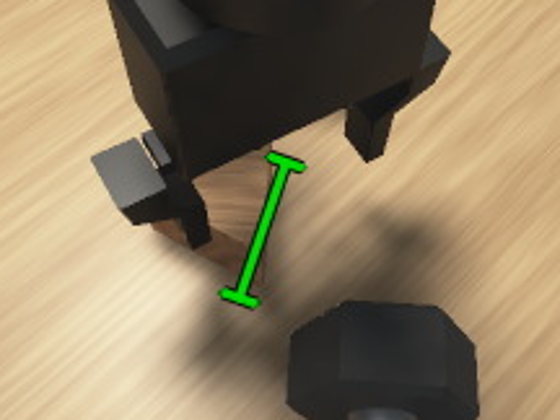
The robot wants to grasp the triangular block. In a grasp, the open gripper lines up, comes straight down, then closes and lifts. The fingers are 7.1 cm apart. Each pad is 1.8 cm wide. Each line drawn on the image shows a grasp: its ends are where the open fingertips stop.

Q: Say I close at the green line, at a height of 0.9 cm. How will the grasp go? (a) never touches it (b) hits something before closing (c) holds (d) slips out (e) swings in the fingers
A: c
